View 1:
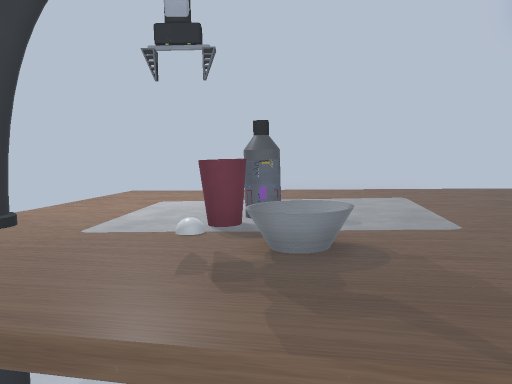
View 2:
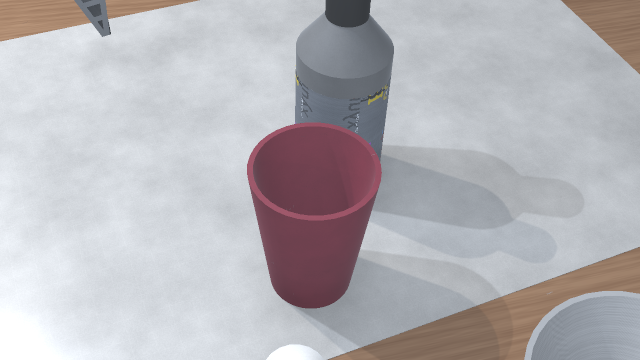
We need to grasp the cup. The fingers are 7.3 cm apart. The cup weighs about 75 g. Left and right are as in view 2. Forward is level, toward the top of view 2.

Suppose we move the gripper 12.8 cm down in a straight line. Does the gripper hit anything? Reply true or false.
false
